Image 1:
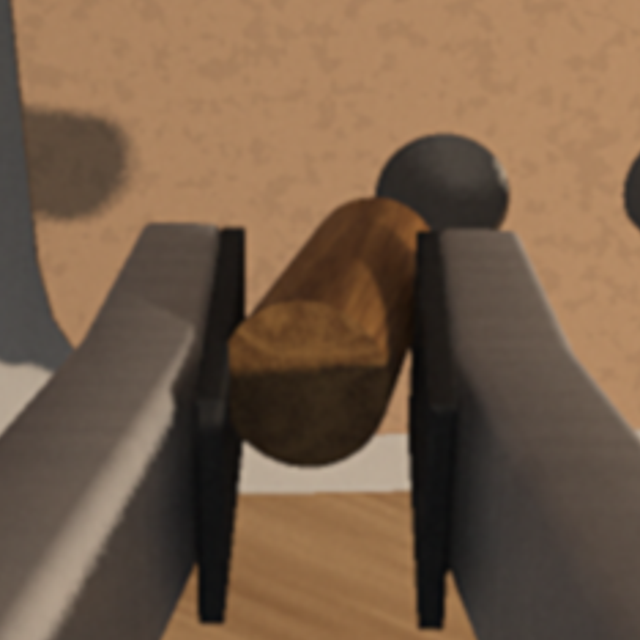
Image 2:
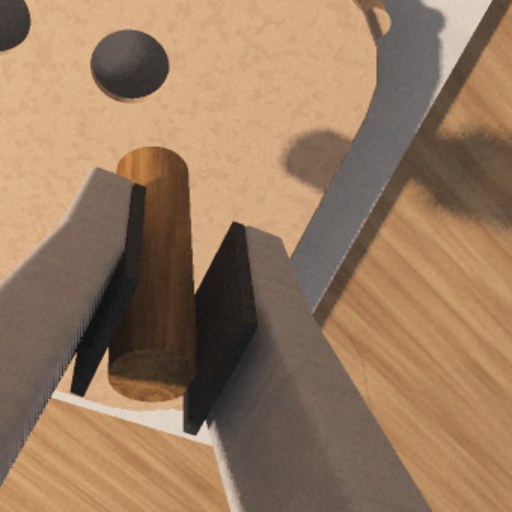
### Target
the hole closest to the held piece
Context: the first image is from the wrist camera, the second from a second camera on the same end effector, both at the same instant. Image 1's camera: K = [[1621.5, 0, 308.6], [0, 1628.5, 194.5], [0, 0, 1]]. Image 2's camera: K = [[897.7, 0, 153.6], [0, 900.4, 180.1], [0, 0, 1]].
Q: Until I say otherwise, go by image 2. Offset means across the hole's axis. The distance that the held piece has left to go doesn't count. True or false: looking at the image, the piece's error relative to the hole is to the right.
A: True
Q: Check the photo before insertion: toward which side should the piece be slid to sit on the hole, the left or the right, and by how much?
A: The left, 5.8 mm
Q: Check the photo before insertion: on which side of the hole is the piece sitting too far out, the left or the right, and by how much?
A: The right, 5.8 mm
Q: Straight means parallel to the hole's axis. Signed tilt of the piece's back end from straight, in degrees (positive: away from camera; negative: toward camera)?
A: +12.1°
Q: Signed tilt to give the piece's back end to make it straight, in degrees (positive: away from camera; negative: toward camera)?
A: -12.1°
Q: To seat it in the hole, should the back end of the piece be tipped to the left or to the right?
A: left
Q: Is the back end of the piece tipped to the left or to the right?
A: right
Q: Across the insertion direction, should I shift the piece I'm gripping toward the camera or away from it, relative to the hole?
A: I should shift it toward the camera.
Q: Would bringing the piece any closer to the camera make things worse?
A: No
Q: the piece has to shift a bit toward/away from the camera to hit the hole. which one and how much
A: toward, 5.2 mm
